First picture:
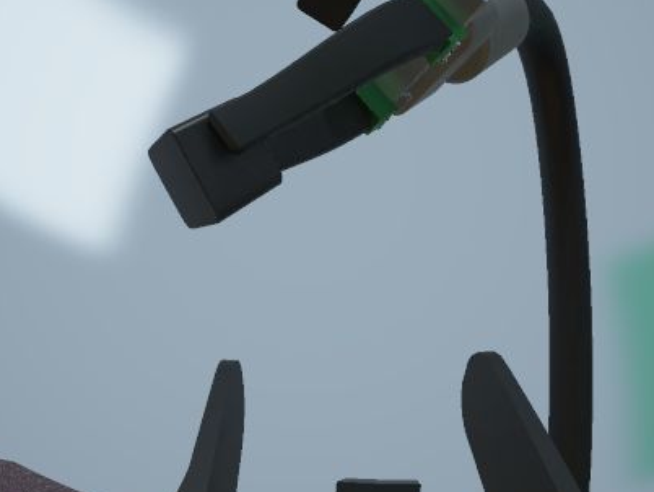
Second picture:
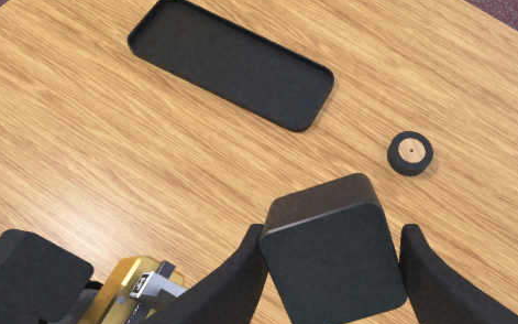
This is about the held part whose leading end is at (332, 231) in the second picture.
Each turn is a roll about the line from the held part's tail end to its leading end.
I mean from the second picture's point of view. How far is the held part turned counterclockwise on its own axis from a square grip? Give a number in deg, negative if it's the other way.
18
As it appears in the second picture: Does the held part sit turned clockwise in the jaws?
no
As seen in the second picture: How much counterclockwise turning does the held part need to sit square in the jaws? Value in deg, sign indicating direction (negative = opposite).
-18
